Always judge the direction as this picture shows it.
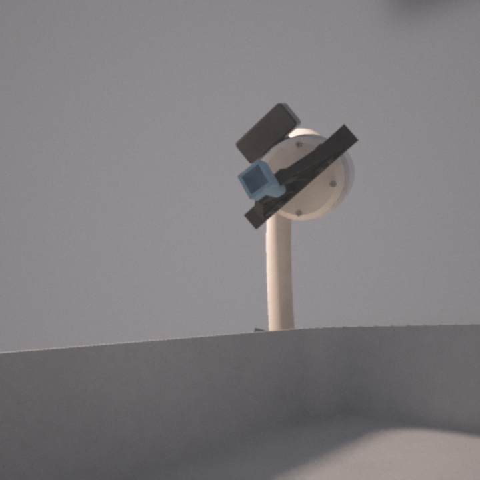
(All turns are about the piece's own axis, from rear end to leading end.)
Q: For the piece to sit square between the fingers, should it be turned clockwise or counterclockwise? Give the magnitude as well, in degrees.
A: 7° counterclockwise
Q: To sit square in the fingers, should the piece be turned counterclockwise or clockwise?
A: Counterclockwise
